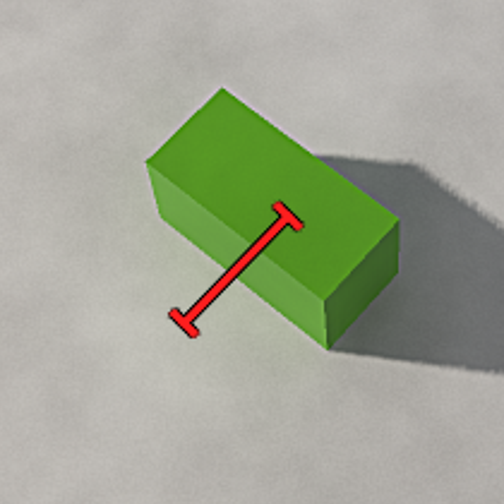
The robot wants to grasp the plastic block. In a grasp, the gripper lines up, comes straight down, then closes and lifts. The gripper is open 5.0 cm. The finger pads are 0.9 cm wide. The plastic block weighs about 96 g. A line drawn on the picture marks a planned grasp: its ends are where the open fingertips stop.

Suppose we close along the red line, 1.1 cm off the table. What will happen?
A finger hits the plastic block on the way in.
